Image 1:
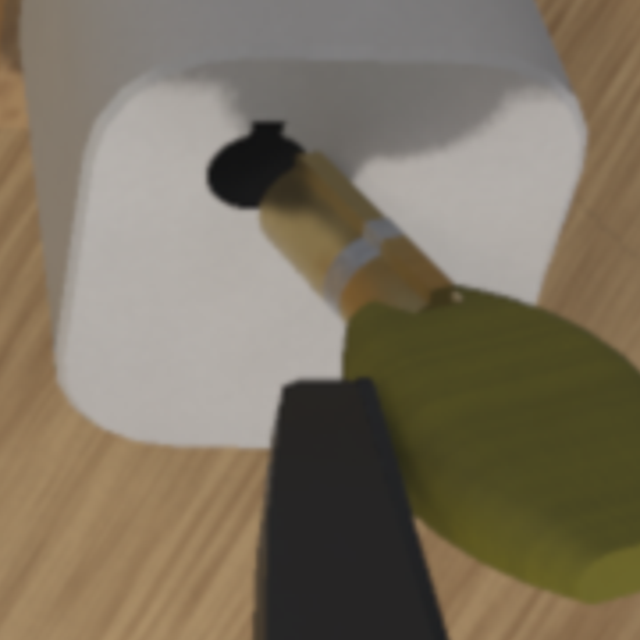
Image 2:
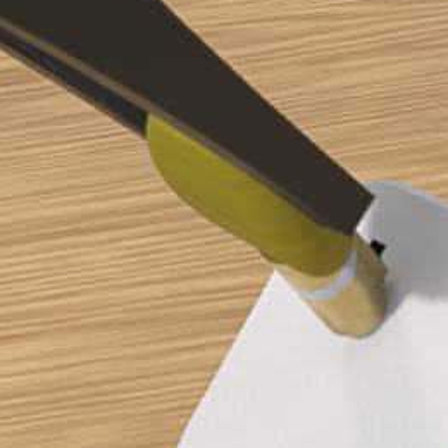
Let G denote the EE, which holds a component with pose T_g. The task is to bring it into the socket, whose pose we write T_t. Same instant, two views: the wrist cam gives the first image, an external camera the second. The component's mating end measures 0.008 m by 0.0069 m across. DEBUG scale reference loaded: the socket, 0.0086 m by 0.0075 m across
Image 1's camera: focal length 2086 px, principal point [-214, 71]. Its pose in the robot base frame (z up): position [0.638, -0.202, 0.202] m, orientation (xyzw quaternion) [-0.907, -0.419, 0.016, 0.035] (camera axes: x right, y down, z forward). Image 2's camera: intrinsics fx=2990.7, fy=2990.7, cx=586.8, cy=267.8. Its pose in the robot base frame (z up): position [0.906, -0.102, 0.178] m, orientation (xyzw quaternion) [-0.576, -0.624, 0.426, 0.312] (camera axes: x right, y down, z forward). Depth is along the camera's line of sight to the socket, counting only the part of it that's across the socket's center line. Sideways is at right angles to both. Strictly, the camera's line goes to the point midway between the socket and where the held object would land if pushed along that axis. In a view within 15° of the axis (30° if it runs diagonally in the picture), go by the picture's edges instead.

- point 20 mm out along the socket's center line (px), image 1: [307, 380]
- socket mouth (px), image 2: [355, 285]
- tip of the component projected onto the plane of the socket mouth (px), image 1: [296, 191]
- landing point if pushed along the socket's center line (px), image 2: [364, 310]
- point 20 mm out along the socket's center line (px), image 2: [212, 199]
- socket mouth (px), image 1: [257, 172]

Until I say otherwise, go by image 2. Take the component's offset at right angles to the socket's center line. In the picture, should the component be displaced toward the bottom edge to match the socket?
No

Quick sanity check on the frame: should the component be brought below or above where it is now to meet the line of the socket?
Above
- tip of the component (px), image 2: [355, 305]
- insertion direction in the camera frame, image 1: [0.02, -0.63, 0.77]
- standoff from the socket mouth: 1.3 mm
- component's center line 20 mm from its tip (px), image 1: [459, 371]

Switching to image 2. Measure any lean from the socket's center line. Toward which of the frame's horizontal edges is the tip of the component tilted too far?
Toward the bottom edge
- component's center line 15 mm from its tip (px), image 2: [298, 239]
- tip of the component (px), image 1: [299, 203]

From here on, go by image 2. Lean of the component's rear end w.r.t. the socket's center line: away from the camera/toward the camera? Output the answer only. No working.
toward

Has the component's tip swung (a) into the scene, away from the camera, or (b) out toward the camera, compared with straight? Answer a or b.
a

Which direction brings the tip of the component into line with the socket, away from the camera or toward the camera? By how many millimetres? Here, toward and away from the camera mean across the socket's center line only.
3.1 mm away

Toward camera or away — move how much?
3.1 mm away from the camera.
